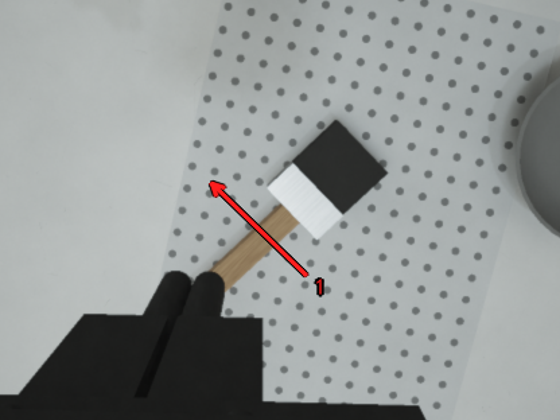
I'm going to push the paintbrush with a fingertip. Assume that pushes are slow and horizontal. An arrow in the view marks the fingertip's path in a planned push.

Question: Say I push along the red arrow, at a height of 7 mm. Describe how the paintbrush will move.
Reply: It slides, and turns clockwise by about 45° (seen from above).
